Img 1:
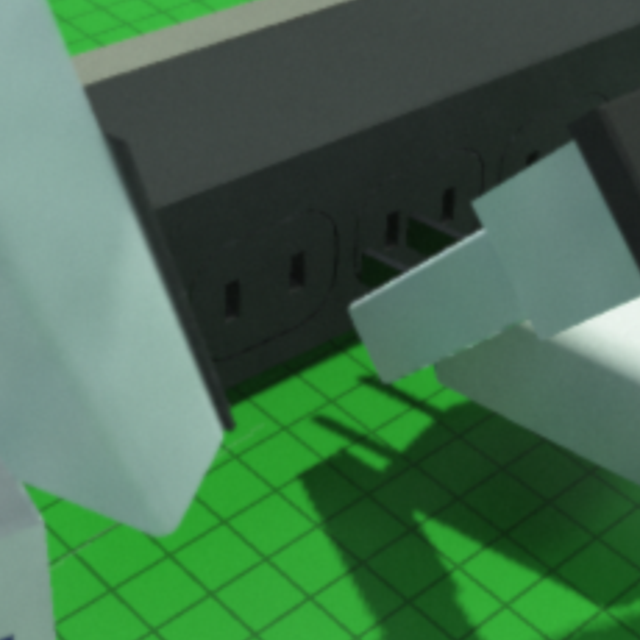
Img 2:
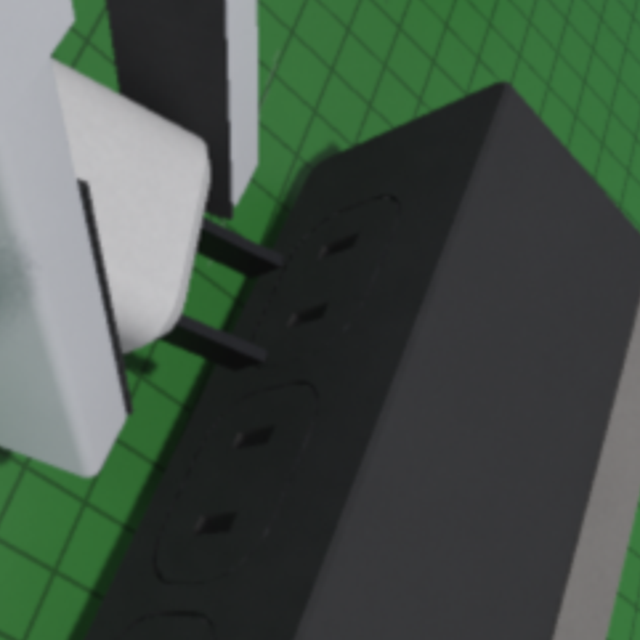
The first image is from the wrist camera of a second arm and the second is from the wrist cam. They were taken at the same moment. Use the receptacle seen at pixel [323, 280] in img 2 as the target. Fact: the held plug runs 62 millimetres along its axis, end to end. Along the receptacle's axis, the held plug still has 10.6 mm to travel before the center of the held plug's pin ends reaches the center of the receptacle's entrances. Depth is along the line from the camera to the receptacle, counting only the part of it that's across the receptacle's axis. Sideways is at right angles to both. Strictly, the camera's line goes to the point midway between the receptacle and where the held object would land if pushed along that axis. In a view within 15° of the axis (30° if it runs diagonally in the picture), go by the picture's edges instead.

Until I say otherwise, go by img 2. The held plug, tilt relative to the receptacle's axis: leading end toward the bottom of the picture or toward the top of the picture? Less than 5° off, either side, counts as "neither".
up

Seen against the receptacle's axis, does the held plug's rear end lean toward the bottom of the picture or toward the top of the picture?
down

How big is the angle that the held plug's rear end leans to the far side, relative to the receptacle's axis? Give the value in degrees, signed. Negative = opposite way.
-8

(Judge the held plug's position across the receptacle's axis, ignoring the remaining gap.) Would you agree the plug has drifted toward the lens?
Yes

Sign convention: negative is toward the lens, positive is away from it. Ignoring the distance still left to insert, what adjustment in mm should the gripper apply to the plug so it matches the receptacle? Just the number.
15

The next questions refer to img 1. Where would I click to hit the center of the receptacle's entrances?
(265, 286)

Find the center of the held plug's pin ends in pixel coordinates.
(385, 246)

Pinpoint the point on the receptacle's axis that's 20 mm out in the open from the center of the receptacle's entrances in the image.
(340, 349)

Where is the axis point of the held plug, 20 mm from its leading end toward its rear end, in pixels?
(489, 295)

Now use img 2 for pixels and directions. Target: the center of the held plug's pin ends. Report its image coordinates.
(261, 314)

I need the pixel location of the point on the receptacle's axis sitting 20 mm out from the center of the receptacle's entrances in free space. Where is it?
(223, 188)

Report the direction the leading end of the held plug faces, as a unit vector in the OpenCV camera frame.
[0.78, 0.35, 0.51]

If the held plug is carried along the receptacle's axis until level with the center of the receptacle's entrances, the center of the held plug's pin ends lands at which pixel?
(318, 364)

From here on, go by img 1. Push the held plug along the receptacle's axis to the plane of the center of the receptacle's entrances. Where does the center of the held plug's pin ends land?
(345, 216)
